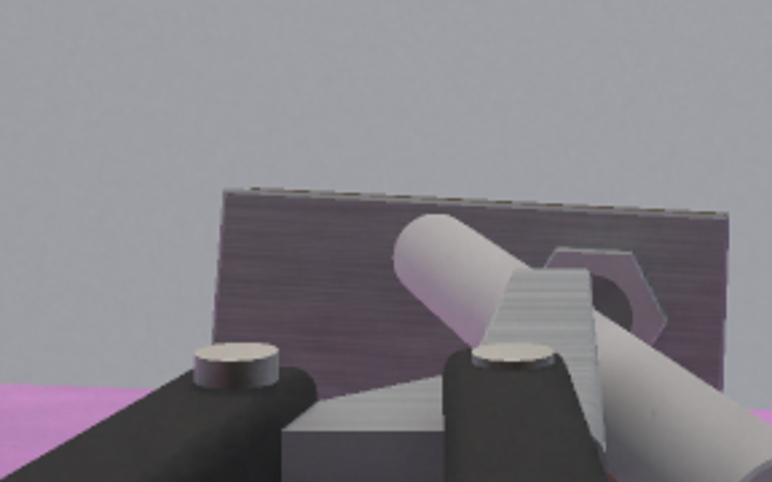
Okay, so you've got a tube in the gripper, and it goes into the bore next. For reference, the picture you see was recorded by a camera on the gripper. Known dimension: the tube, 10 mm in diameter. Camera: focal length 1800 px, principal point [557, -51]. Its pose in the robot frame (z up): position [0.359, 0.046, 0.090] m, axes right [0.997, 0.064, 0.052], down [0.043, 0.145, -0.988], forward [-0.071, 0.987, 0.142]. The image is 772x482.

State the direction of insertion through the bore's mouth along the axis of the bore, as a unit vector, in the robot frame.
[0.00, 1.00, 0.00]
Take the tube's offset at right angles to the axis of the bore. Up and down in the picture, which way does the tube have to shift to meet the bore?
Down
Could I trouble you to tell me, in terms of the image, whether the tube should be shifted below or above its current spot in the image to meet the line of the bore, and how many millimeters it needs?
Below, 10.5 mm
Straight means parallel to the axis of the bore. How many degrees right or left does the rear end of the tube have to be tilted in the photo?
20° left.
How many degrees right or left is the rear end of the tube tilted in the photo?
20° right.
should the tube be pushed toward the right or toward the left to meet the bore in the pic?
toward the right
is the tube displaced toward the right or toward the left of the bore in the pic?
toward the left
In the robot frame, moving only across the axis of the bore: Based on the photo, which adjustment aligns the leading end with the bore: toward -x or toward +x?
+x
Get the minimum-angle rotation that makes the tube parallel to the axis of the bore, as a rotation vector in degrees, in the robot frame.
[-8, 0, -21]
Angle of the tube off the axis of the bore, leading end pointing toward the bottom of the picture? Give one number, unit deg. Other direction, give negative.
-9
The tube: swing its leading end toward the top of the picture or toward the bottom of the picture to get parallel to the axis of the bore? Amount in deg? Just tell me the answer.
9 deg down
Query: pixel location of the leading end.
[434, 255]
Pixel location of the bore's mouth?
[590, 317]
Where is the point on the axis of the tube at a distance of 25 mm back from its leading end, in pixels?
[488, 297]
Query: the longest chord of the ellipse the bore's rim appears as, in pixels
86
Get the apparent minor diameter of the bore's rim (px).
84
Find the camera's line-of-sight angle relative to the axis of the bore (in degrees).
4
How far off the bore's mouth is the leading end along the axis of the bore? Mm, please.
Unclear when looking along the axis: about 56 to 84 mm. A side view would help.
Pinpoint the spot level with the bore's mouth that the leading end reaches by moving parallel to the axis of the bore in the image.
[486, 246]
